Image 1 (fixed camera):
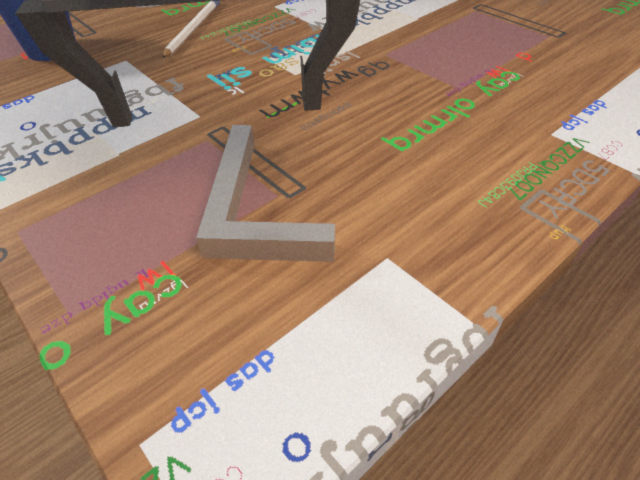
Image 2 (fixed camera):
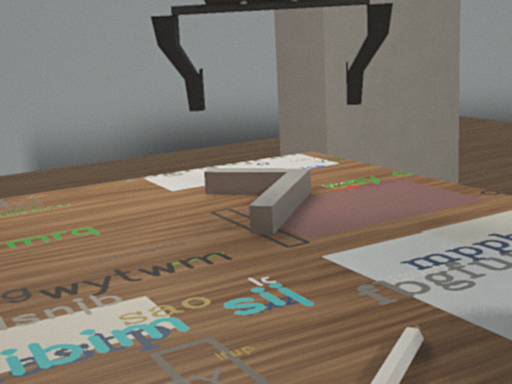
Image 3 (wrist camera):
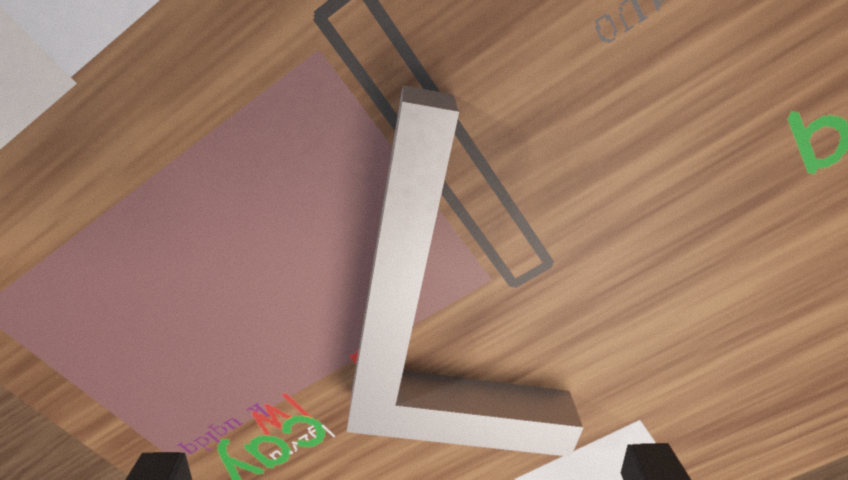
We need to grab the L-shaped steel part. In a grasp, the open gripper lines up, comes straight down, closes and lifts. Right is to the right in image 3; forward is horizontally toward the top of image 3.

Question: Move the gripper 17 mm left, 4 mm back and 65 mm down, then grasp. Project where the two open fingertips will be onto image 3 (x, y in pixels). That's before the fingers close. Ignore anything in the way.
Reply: [206, 316] and [507, 312]

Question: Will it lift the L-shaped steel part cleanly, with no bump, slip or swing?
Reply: Yes
